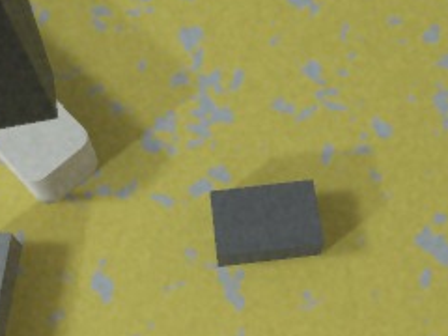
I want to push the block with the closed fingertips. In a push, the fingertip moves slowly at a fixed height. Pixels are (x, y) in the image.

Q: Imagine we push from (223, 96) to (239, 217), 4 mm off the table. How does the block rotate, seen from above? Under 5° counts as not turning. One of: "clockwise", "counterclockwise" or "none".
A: counterclockwise
